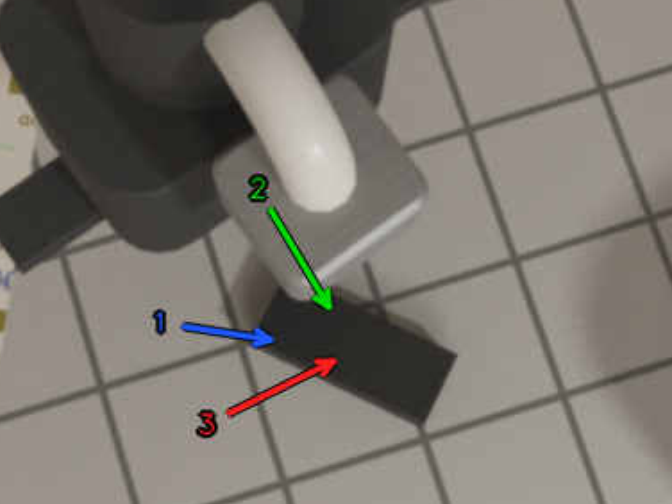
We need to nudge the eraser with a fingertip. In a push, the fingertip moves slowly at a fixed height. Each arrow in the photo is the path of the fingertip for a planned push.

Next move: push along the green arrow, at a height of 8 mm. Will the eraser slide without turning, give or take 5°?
No.
